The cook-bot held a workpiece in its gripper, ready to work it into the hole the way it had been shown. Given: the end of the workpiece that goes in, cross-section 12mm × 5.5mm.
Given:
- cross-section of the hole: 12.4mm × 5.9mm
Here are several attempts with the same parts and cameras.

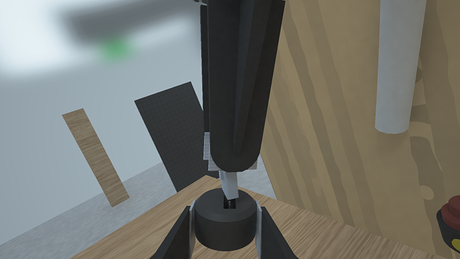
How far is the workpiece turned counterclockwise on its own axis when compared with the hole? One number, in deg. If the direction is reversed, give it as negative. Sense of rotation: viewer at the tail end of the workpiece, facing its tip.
15
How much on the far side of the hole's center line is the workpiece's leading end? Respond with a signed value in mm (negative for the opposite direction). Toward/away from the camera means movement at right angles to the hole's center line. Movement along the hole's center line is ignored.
3
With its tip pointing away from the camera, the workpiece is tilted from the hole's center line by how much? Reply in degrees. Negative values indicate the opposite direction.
3

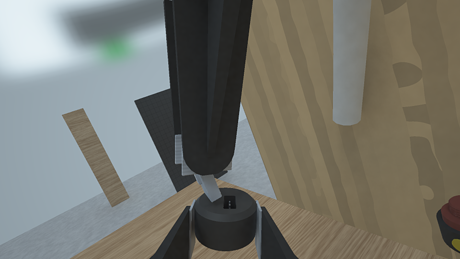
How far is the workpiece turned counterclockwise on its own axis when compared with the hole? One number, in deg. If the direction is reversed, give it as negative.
24
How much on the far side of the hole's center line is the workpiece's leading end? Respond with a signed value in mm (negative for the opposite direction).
1
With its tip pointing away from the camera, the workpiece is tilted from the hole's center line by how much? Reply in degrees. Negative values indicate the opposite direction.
6

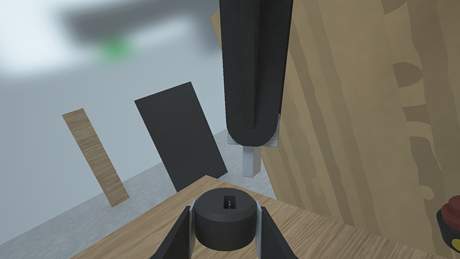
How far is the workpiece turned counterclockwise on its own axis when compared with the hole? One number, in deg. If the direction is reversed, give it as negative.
-27
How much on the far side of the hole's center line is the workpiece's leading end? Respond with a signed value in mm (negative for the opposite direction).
4
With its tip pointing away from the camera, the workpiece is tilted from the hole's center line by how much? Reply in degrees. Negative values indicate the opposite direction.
-5

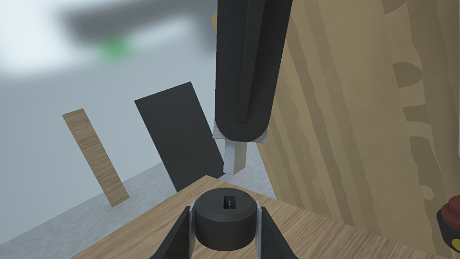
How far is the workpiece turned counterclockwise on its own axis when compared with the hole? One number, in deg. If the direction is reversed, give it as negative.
-31
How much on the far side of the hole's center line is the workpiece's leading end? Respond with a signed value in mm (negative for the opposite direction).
-1
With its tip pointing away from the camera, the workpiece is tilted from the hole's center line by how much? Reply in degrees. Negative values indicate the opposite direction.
1

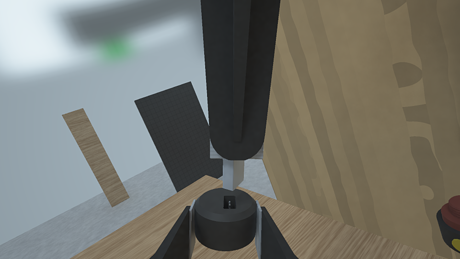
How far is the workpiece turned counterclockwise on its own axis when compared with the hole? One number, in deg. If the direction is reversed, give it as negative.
-28
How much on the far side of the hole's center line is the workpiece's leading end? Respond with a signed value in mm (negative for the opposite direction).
0
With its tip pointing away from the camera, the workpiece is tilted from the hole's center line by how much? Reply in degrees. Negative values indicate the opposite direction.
5

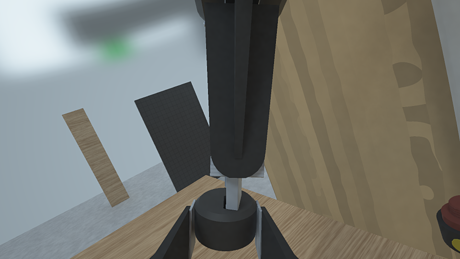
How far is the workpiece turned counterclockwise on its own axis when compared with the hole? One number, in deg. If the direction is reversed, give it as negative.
-11
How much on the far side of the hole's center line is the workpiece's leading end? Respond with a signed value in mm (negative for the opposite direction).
-2
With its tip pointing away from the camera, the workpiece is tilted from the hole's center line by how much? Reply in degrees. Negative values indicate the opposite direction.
7

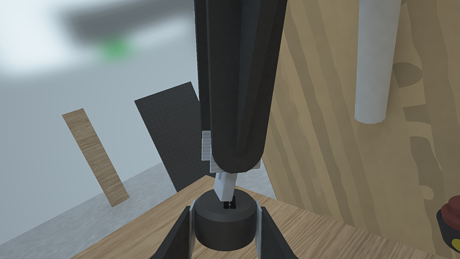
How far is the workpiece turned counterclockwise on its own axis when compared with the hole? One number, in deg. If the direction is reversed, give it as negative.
20
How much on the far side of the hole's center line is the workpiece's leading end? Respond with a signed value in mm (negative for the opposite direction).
-3
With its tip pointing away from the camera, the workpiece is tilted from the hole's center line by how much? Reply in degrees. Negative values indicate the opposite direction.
1

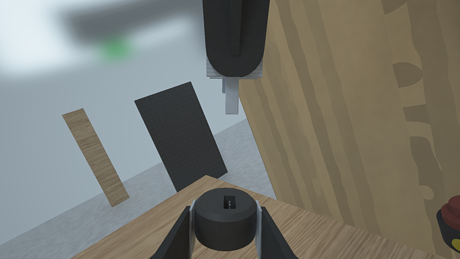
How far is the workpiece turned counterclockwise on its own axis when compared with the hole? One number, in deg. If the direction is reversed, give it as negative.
0
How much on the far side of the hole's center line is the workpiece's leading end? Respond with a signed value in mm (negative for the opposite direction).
0
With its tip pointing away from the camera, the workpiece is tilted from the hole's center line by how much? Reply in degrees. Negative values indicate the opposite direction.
0
